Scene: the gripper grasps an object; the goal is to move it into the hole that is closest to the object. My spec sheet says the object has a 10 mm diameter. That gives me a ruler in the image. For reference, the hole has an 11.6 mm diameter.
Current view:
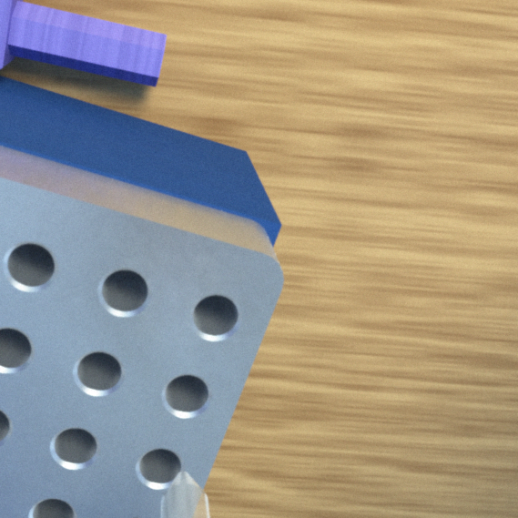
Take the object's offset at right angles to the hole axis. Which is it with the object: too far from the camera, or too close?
Too close to the camera, 0.9 mm.
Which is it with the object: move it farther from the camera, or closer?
Move it farther from the camera, 0.9 mm.
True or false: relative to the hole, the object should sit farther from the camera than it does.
True
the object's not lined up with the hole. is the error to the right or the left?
to the left
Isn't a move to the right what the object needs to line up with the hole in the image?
Yes
